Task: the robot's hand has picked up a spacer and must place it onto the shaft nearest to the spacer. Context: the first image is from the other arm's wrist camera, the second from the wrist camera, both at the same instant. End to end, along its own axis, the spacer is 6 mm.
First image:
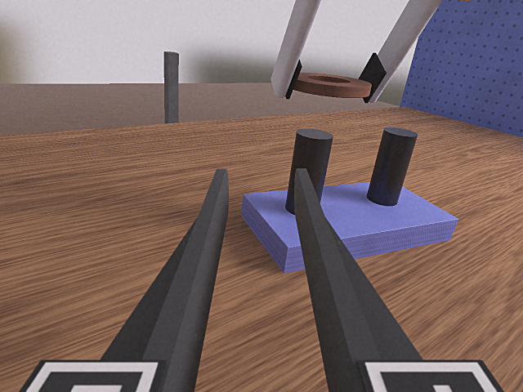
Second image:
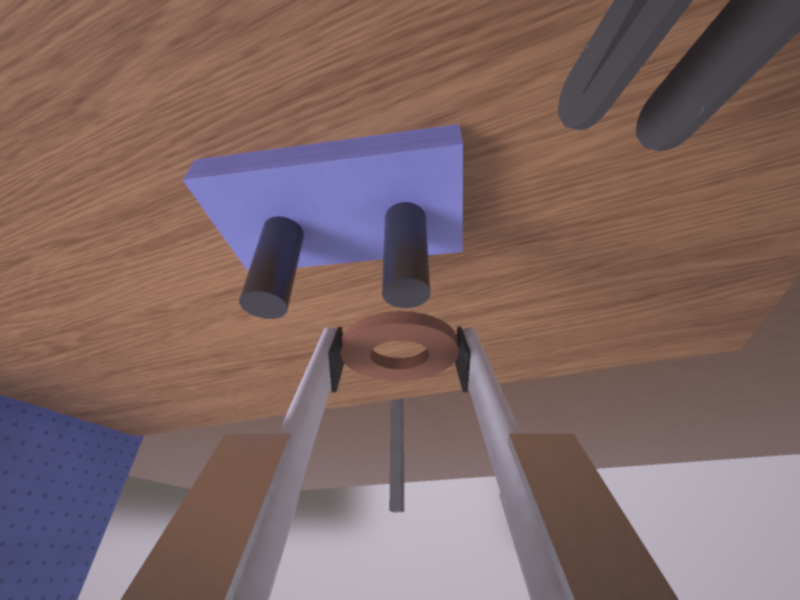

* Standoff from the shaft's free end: 26 mm
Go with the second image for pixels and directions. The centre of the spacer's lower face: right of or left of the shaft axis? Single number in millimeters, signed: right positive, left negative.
-3
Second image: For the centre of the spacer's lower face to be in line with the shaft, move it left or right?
Right
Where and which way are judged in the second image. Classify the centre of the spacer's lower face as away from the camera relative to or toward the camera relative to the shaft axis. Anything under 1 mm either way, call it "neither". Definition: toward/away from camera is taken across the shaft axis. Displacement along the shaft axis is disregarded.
neither
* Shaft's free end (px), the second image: (406, 294)
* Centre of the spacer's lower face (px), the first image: (327, 89)
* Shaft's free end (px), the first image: (314, 133)
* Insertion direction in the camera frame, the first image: [-0.10, 0.90, 0.43]
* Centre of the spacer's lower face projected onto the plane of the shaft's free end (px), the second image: (399, 294)
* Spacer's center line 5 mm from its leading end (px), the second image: (399, 354)
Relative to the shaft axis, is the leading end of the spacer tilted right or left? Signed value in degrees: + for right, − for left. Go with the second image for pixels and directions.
-1
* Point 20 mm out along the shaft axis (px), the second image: (406, 330)
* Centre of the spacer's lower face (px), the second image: (399, 343)
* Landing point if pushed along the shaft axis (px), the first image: (319, 133)
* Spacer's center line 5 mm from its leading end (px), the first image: (328, 80)
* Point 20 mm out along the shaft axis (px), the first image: (320, 100)
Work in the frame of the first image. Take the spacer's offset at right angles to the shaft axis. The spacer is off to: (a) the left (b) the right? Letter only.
b
